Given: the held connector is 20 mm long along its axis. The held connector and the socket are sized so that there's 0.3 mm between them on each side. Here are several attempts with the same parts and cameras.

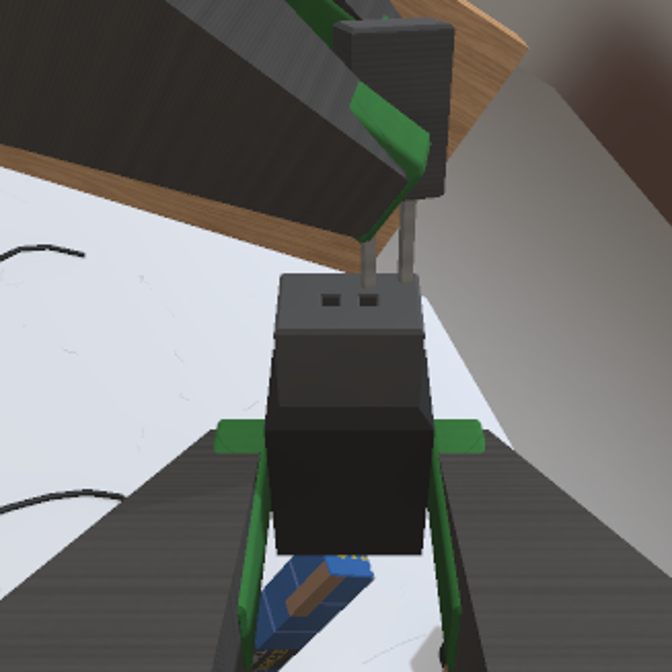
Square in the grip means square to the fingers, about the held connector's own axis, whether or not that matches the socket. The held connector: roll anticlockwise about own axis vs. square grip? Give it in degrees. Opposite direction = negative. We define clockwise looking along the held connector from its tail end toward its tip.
28
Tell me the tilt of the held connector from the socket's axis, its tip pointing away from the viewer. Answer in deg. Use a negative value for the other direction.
-10
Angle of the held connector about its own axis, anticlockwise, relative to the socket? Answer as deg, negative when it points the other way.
18

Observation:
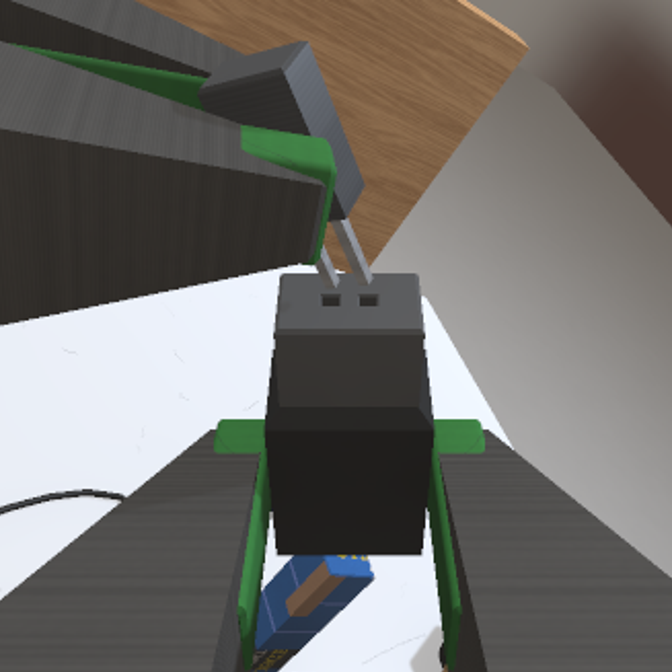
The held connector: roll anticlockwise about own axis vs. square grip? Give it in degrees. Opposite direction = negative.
-29
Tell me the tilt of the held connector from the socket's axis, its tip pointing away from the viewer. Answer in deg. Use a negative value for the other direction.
2
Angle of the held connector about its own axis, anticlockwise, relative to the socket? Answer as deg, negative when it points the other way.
-22

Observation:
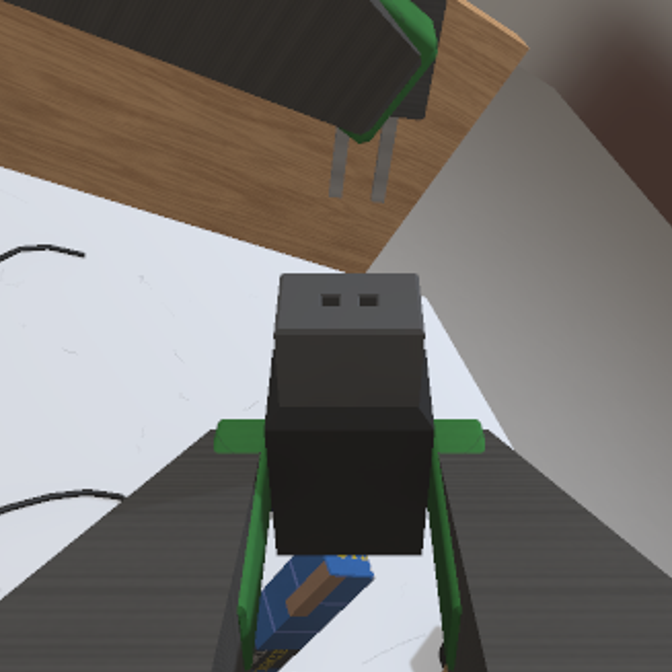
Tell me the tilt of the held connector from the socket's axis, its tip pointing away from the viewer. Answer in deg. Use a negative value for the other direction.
3
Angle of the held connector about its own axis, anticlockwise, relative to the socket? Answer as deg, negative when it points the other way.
0

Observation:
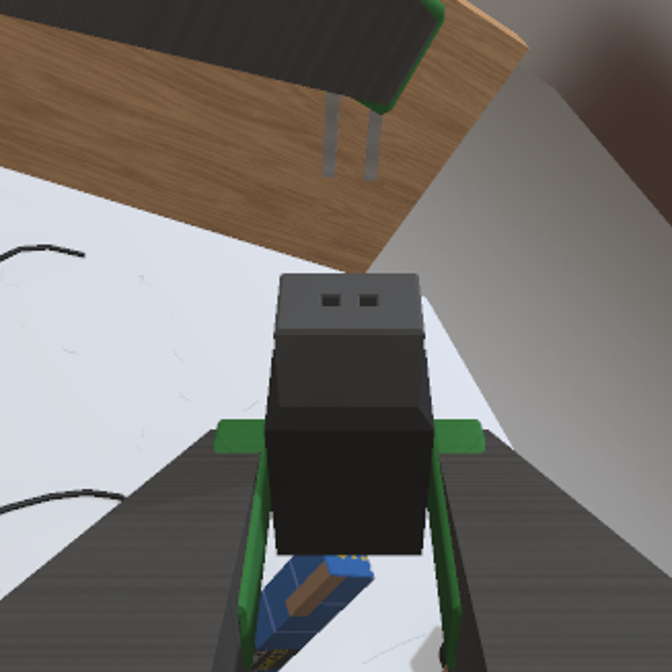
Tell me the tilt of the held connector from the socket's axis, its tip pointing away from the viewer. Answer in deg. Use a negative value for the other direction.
-10
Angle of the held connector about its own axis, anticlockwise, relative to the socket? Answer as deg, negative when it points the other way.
-2

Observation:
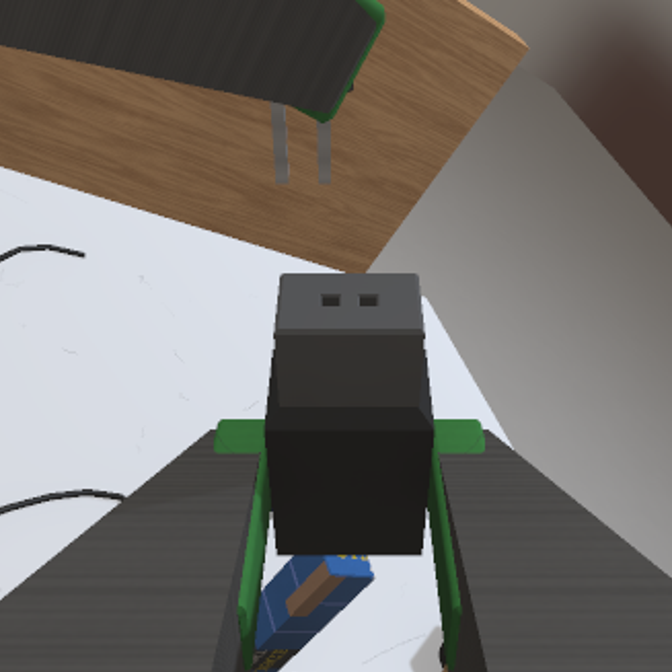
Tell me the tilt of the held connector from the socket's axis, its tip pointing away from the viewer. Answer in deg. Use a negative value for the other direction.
1
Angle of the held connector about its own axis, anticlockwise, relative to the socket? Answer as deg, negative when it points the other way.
1

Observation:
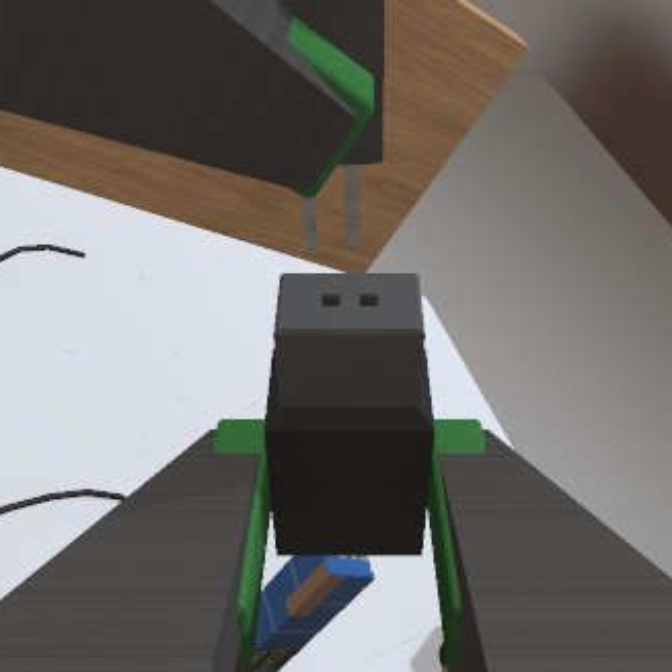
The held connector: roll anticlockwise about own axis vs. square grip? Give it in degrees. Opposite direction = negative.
6
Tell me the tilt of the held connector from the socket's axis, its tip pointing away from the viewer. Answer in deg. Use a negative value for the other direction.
0
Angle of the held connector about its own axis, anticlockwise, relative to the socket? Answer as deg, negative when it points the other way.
3
